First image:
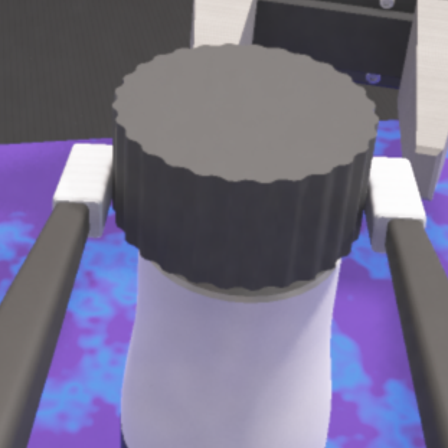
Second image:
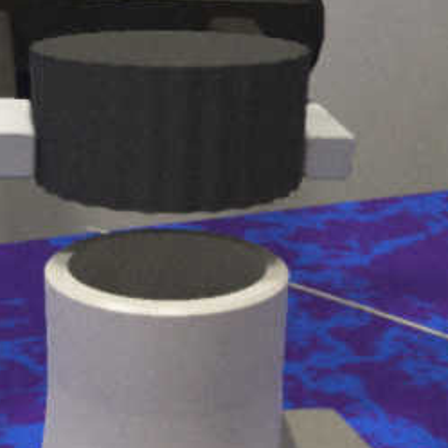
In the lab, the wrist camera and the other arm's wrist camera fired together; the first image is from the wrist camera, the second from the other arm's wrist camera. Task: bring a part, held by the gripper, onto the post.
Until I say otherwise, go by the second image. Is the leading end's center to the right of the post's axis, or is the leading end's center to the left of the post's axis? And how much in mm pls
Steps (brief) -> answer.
Leading end at (167, 175), post at (166, 263)
Gap along the axis ≈ 13.7 mm
Pushed straight on, it lands at (166, 245)
Its miss has a component of 0.5 px to the left
Scale that way ≈ 5.36 px/mm
Offset = 0.5 / 5.36 = 0.1 mm
=> left, 0.1 mm
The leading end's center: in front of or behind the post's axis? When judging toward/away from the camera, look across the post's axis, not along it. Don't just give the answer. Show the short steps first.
The second image: leading end at (167, 175), post at (166, 263)
The first image: leading end at (236, 205), post at (240, 228)
Let g be the gap along the axis, d the offset away from the second image's camera, and s the offset to the right in the second image
s ≈ -0.1 mm
In the second image it looks 16.3 mm out along the axis: 0.94 g + 0.34 d = 16.3
In the first image it looks 4.5 mm out along the axis: 0.78 g - 0.62 d + 0.09 s = 4.5
Solving: g = 13.7 mm, d = 10.0 mm
=> behind
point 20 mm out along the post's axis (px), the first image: (247, 151)
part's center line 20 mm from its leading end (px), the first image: (243, 120)
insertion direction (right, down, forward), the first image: [-0.04, 0.86, 0.50]
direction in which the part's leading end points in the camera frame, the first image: [-0.04, 0.86, 0.50]
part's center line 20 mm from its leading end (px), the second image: (169, 66)
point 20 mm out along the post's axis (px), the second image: (168, 155)
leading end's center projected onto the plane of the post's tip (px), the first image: (231, 258)
